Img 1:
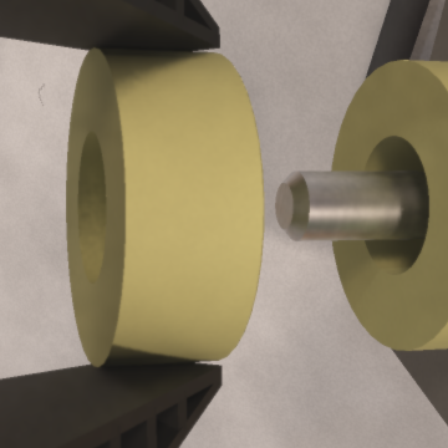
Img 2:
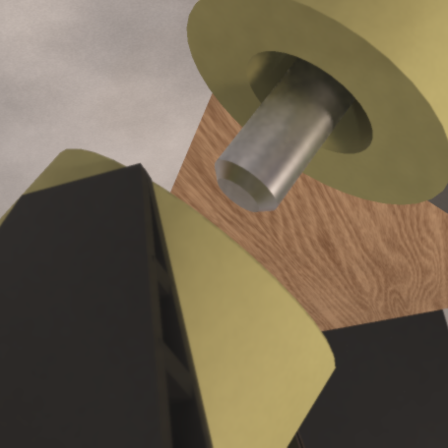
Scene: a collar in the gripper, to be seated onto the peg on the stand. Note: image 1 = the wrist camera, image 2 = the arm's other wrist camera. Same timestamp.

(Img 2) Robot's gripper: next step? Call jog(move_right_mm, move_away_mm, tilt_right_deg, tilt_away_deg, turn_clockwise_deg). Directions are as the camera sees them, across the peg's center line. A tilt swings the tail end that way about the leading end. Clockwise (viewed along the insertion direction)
jog(0.0, 0.0, 0, 0, 0)
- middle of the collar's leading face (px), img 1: [209, 206]
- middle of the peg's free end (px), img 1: [284, 206]
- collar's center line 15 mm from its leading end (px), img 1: [98, 207]
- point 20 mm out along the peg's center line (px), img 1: [141, 206]
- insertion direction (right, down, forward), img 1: [0.96, -0.01, 0.26]
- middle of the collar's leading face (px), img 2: [187, 262]
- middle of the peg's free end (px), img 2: [237, 195]
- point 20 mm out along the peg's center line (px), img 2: [139, 326]
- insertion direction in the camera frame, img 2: [0.61, -0.69, 0.39]
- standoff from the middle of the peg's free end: 10.7 mm
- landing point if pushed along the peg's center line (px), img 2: [238, 195]
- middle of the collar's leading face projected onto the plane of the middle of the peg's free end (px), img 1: [284, 206]
